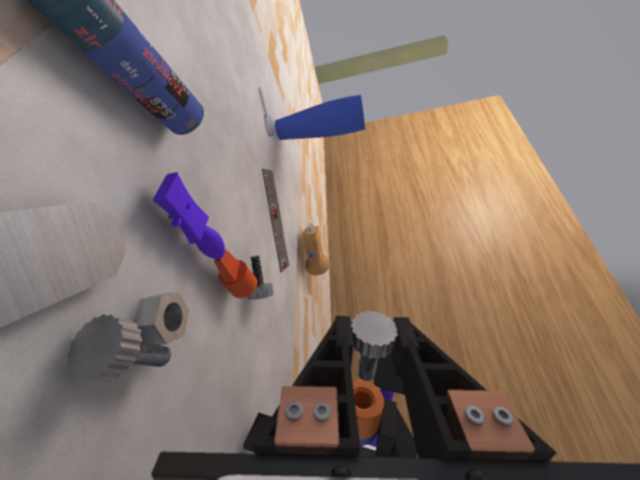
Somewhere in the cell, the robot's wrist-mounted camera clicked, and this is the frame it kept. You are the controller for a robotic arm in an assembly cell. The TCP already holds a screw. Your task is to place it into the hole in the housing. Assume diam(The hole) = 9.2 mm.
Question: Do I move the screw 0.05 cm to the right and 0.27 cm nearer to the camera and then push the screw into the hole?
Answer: Yes. It's already straight, so go ahead.
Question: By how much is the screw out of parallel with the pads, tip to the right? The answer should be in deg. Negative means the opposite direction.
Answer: -0.8
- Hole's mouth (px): [363, 398]
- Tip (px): [365, 374]
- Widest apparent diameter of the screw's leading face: 17 px
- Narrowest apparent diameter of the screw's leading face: 14 px
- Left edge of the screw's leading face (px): [357, 372]
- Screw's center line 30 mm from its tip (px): [373, 328]
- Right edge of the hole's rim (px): [372, 400]
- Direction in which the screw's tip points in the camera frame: [-0.03, 0.86, 0.51]
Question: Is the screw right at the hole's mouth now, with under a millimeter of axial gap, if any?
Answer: No
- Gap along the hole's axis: 1.45 cm
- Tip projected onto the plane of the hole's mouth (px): [362, 392]
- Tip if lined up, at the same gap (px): [366, 379]
